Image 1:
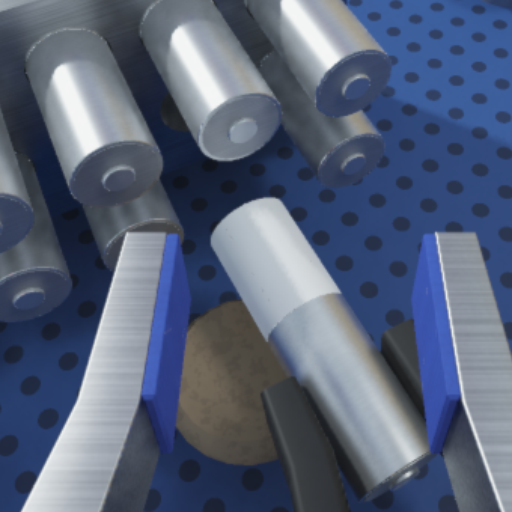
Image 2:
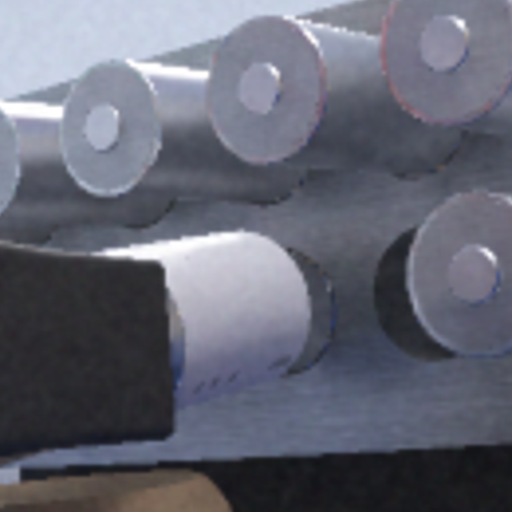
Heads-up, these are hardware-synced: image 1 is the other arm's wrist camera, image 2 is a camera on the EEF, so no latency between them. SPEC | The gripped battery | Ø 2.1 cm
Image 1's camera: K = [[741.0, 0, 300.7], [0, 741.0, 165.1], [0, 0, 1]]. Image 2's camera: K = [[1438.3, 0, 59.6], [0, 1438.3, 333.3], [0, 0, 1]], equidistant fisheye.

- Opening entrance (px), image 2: [431, 293]
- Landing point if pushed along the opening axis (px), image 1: [184, 108]
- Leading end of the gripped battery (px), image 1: [246, 224]
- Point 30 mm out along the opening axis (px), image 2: [329, 298]
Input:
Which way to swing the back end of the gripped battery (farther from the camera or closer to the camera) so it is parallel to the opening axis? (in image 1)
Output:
Closer
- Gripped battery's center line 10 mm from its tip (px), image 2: [204, 317]
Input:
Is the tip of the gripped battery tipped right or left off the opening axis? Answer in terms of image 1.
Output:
Left
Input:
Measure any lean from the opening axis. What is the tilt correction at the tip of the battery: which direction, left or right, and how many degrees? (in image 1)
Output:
Right, 3°
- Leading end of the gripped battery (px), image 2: [244, 308]
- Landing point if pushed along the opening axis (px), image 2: [411, 299]
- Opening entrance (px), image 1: [196, 103]
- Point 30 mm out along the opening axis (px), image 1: [236, 175]
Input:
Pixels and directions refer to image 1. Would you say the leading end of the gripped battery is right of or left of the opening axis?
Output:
Left
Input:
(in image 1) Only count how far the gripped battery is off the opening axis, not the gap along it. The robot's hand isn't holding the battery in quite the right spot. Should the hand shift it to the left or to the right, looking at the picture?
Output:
It should shift it to the right.
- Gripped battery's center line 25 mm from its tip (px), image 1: [295, 303]
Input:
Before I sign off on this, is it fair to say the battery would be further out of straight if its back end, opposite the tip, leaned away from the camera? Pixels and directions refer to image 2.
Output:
No
